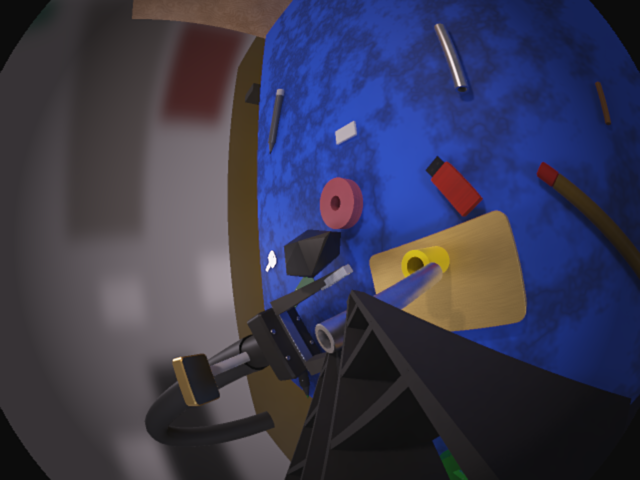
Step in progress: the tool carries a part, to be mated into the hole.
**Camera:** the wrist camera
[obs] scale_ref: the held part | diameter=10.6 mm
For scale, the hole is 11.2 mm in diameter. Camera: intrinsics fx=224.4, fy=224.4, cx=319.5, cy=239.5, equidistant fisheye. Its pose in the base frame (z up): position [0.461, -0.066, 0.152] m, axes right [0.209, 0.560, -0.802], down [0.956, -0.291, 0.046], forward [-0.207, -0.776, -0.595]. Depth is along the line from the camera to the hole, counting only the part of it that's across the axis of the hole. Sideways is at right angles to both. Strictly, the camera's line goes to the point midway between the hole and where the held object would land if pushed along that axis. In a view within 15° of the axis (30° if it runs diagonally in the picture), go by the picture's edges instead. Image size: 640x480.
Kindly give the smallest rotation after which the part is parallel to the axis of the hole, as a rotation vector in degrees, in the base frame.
[-6, -9, 0]

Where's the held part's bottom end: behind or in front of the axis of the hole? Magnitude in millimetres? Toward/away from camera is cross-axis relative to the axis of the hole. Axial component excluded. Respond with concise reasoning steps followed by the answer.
Tip at (433, 272), hole at (415, 266)
Gap along the axis ≈ 3.2 mm
Pushed straight in, it lands at (436, 271)
Its miss has a component of 18.5 px toward the viewer
Scale that way ≈ 1.63 px/mm
Offset = 18.5 / 1.63 = 11.3 mm
=> in front, 11.3 mm

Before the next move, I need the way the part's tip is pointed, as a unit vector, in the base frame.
[-0.15, 0.11, -0.98]

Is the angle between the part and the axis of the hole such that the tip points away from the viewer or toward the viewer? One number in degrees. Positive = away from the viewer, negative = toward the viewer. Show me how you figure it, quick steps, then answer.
Tip at (433, 272)
50 mm back along its center line: (364, 317)
If it were straight, that would be at (369, 295)
The difference has a component of 12.1 px away from the viewer
At about 2.08 px/mm, that's 12.1 / 2.08 = 5.8 mm
Its rear end leans asin(5.8 / 50) = 7° that way, so its tip points toward the viewer
=> -7

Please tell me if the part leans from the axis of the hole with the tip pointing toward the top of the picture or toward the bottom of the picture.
up
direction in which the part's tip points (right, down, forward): [0.82, -0.22, 0.53]
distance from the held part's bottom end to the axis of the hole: 12.7 mm
